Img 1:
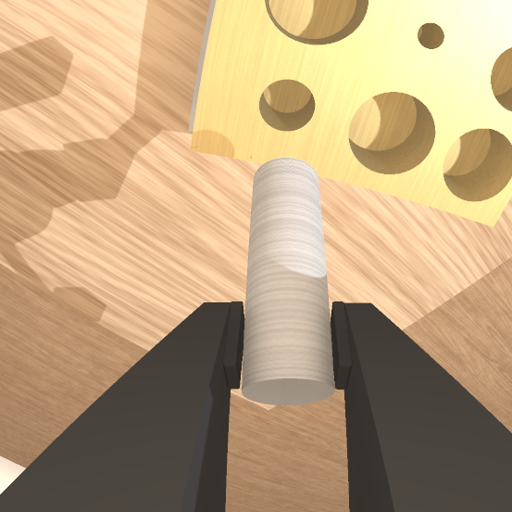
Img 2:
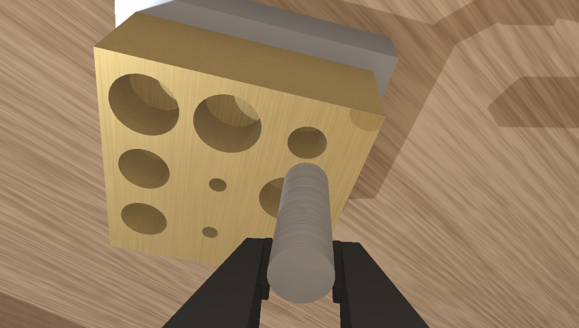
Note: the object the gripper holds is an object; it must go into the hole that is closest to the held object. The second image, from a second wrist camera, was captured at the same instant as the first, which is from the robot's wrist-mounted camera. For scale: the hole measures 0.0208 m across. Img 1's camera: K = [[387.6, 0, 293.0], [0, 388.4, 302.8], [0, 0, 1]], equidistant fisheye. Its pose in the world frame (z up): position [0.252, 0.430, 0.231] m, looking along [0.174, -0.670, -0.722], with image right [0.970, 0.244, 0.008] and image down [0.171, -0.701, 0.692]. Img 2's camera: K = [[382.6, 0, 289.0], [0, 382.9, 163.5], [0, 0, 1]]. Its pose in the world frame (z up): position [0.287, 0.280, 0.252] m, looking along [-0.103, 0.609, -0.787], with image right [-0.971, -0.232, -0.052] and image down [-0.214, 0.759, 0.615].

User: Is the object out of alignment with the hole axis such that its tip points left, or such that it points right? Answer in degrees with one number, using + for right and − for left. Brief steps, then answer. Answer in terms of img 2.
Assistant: Tip at (305, 183)
50 mm back along its center line: (302, 254)
If it were straight, that would be at (303, 287)
The difference has a component of 1.9 px left
At about 3.29 px/mm, that's 1.9 / 3.29 = 0.6 mm
Its tail end leans asin(0.6 / 50) = 1° that way, so its tip points right
=> 1

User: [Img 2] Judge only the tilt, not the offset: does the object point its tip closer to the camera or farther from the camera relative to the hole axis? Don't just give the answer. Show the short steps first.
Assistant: Tip at (305, 183)
50 mm back along its center line: (302, 254)
If it were straight, that would be at (303, 287)
The difference has a component of 27.9 px closer to the camera
At about 2.02 px/mm, that's 27.9 / 2.02 = 13.8 mm
Its tail end leans asin(13.8 / 50) = 16° that way, so its tip points farther from the camera
=> Farther

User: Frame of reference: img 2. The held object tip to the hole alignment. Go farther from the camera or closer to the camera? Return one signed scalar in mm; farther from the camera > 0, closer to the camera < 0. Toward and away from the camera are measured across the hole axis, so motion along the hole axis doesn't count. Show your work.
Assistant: Img 2: tip at (305, 183), hole at (307, 143)
Img 1: tip at (286, 182), hole at (287, 105)
Let g be the gap along the axis, d the offset away from img 2's camera, and s the offset to the right in img 2
s ≈ 0.0 mm
In img 2 it looks 16.6 mm out along the axis: 0.57 g + 0.82 d = 16.6
In img 1 it looks 21.8 mm out along the axis: 0.25 g - 0.97 d + 0.02 s = 21.8
Solving: g = 44.8 mm, d = -10.9 mm
=> 10.9
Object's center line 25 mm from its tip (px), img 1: (286, 252)
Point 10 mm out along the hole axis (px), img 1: (286, 112)
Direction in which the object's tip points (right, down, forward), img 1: [-0.02, -0.86, 0.50]
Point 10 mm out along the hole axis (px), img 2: (306, 154)
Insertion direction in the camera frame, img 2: [0.05, -0.62, 0.79]
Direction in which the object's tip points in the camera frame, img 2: [0.06, -0.37, 0.93]
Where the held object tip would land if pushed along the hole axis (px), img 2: (307, 125)
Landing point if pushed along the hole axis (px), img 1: (287, 132)
